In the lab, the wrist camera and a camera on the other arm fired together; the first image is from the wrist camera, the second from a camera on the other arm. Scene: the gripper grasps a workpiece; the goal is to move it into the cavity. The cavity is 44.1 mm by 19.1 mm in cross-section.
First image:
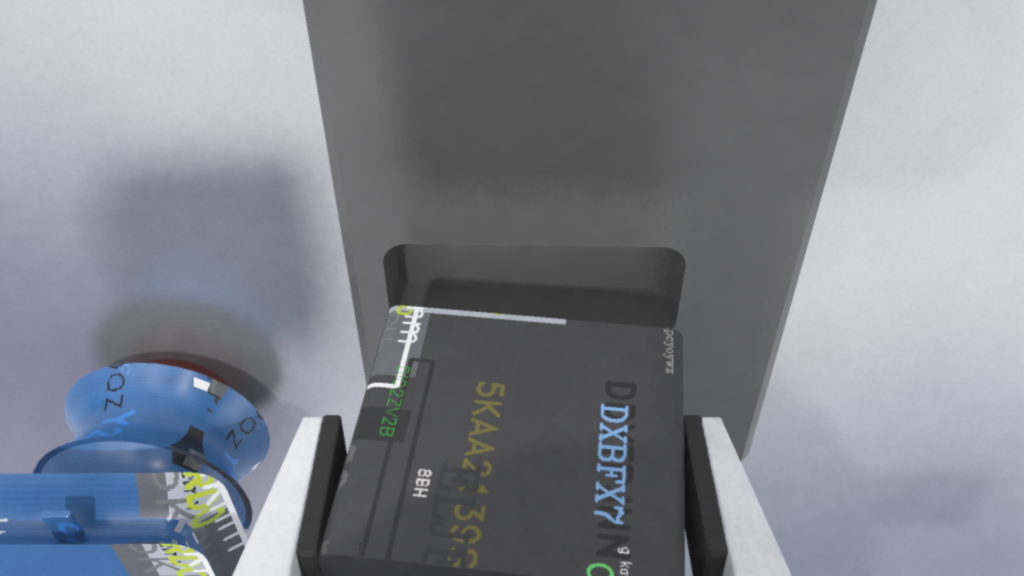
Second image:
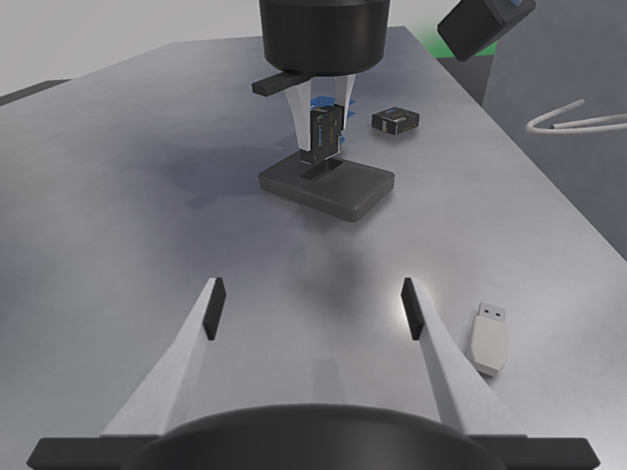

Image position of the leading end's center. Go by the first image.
(533, 354)
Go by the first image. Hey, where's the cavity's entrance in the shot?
(533, 292)
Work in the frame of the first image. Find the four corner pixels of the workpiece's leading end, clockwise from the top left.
(387, 303), (684, 329), (671, 401), (396, 376)
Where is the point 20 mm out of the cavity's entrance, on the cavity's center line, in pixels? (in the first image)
(532, 397)
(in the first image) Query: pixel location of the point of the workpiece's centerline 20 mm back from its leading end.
(517, 472)
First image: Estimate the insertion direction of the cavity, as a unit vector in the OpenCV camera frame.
[0.02, -0.70, 0.71]
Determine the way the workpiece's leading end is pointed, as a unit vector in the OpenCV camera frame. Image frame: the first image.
[0.12, -0.70, 0.70]
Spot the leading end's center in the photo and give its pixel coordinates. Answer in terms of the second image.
(321, 156)
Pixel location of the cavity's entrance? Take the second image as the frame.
(322, 168)
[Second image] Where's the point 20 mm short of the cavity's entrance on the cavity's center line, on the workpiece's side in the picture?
(320, 147)
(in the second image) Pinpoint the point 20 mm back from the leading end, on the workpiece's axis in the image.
(321, 133)
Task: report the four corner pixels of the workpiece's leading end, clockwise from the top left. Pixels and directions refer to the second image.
(299, 161), (327, 148), (341, 151), (313, 165)
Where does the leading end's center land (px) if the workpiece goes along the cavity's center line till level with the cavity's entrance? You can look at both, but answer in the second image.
(321, 168)
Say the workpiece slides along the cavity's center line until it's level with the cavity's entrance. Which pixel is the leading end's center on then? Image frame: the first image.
(533, 293)
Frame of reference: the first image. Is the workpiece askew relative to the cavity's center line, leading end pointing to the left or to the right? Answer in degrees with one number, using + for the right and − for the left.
5.6
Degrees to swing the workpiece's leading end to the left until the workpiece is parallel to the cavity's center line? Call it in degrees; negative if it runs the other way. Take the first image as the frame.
5.6
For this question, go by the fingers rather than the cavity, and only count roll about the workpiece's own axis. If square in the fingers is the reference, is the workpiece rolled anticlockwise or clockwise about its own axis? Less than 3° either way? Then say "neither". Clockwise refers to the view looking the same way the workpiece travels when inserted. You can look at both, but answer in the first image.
neither
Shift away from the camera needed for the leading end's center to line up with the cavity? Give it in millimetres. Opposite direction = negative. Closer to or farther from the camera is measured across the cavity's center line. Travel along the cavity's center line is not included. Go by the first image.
0.0
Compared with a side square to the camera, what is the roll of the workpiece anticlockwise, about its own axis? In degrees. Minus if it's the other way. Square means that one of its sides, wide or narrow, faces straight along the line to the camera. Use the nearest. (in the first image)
4.3
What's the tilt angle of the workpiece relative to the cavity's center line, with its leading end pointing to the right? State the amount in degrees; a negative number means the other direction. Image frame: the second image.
-3.3
